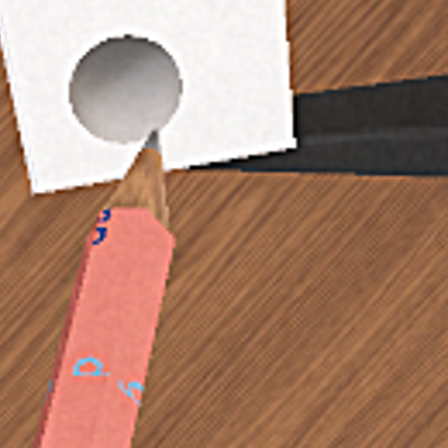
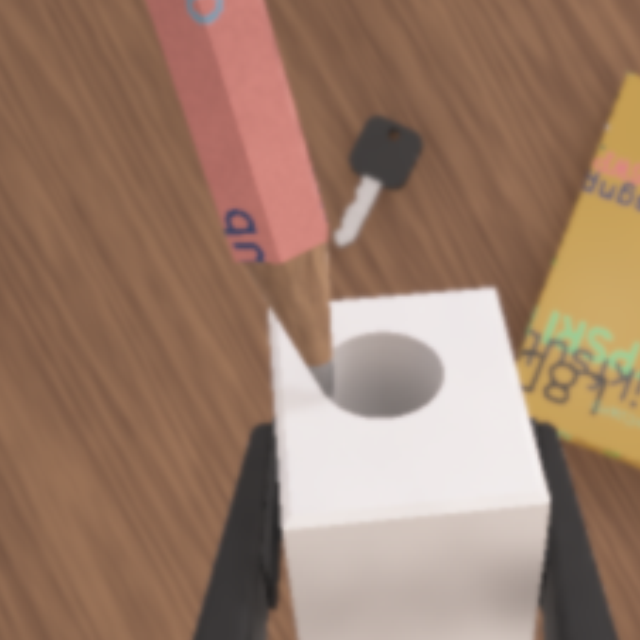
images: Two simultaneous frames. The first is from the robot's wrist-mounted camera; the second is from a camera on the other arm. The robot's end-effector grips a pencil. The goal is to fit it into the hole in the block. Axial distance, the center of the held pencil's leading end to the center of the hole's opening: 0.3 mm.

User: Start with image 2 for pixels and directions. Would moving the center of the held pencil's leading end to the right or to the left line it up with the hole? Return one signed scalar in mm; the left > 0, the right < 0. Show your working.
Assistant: Leading end at (329,395), hole at (382,373)
Gap along the axis ≈ 0.3 mm
Pushed straight in, it lands at (329,397)
Its miss has a component of 53.4 px to the left
Scale that way ≈ 9.26 px/mm
Offset = 53.4 / 9.26 = 5.8 mm
Answer: -5.8
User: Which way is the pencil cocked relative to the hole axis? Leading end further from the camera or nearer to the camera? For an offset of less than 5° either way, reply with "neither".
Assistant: nearer
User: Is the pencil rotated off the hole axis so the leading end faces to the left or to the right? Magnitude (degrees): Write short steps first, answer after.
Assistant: Leading end at (329,395)
30 mm back along its center line: (246,128)
If it were straight, that would be at (309,156)
The difference has a component of 64.8 px to the left
At about 11.09 px/mm, that's 64.8 / 11.09 = 5.8 mm
Its rear end leans asin(5.8 / 30) = 11° that way, so its leading end points to the right
Answer: 11° right
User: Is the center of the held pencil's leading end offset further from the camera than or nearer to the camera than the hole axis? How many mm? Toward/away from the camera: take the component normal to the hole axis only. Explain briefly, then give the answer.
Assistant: Image 2: leading end at (329,395), hole at (382,373)
Image 1: leading end at (155,133), hole at (125,91)
Let g be the gap along the axis, d the offset away from image 2's camera, and s the offset to the right in image 2
s ≈ -5.8 mm
In image 2 it looks -2.1 mm out along the axis: 0.72 g + 0.7 d + 0.02 s = -2.1
In image 1 it looks 3.2 mm across the axis (right is positive): -1.0 d = 3.2
Solving: g = 0.4 mm, d = -3.2 mm
Answer: 3.2 mm nearer
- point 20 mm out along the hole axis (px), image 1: (134,174)
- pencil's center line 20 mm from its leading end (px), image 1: (128,248)
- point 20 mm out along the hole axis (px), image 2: (376,225)
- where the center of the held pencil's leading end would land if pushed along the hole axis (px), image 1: (155,131)
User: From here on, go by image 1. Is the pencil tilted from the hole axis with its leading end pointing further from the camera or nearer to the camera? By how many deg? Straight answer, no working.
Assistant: 11° nearer
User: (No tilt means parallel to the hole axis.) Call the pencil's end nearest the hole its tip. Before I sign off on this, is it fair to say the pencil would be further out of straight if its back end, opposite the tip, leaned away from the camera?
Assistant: Yes
